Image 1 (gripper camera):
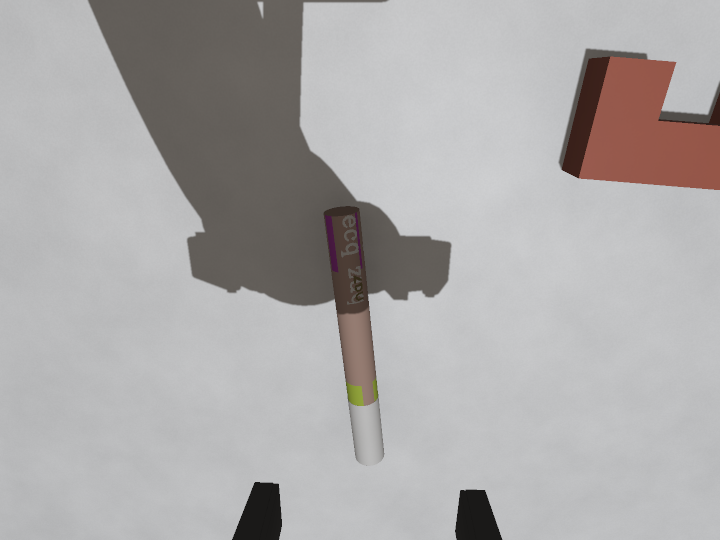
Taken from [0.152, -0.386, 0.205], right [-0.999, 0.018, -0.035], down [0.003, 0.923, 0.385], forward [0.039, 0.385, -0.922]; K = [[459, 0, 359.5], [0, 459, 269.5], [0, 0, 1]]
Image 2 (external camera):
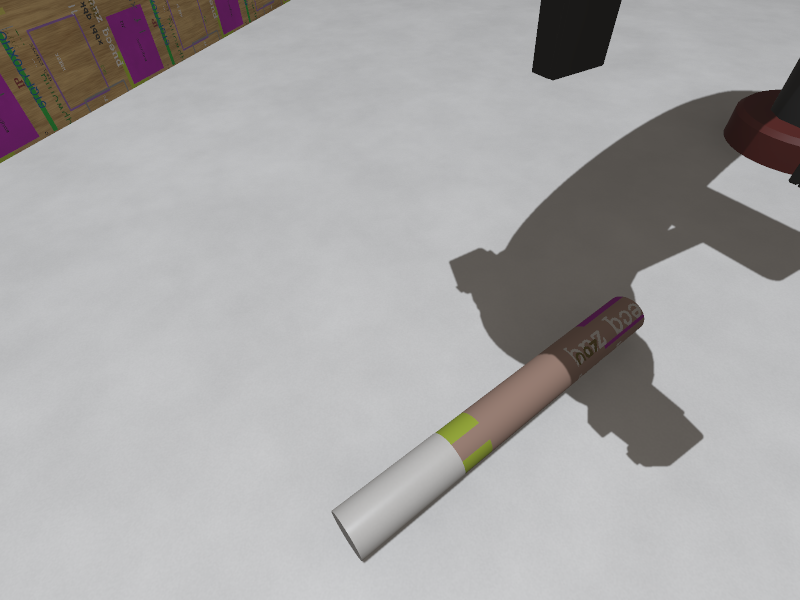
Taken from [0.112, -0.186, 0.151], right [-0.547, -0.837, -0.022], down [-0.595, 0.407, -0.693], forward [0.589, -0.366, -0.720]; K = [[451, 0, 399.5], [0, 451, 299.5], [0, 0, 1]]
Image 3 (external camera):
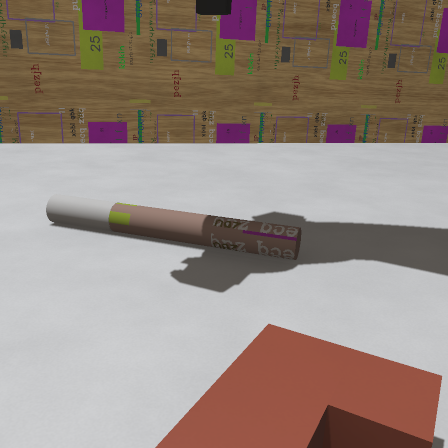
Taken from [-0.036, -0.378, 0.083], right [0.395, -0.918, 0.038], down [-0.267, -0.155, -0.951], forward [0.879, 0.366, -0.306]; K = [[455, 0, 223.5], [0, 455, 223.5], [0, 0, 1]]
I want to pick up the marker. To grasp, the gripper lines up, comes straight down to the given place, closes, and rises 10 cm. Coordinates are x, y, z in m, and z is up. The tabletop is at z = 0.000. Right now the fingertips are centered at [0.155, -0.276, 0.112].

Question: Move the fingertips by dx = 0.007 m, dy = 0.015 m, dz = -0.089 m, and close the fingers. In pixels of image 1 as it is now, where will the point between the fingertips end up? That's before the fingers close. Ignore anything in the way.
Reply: [356, 367]

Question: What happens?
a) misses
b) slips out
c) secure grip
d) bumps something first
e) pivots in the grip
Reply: a

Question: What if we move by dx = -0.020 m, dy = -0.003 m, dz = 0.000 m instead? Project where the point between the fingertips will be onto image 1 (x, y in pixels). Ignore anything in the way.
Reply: [441, 499]

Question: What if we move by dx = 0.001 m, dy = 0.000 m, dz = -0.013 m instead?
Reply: [367, 468]
